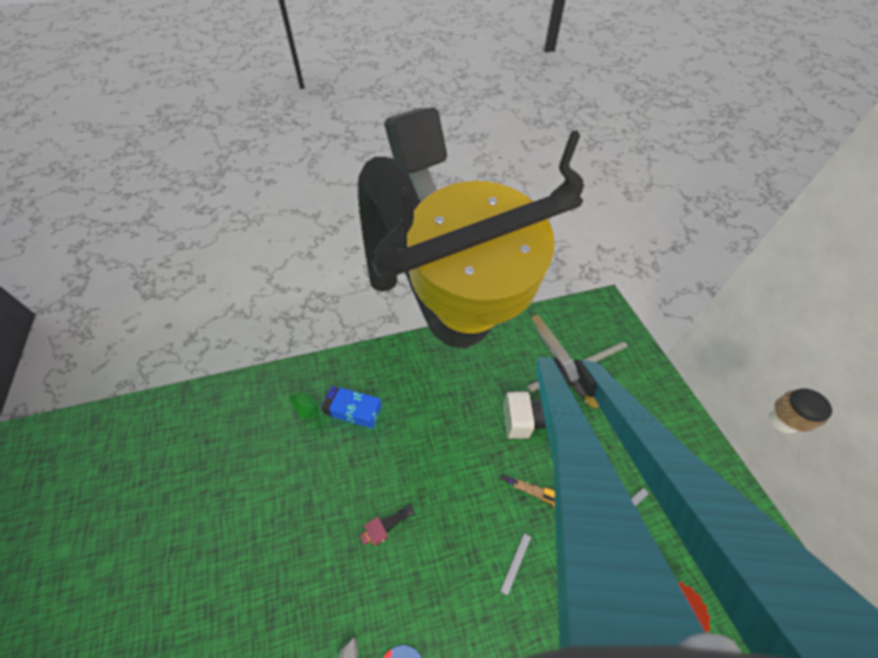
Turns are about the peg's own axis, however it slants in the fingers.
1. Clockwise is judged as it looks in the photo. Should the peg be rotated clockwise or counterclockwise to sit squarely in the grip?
Clockwise
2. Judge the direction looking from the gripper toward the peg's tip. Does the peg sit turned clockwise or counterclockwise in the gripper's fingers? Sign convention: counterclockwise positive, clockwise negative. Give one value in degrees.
+31
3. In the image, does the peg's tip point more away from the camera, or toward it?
Away
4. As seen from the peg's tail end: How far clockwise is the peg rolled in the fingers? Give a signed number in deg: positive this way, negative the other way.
-31
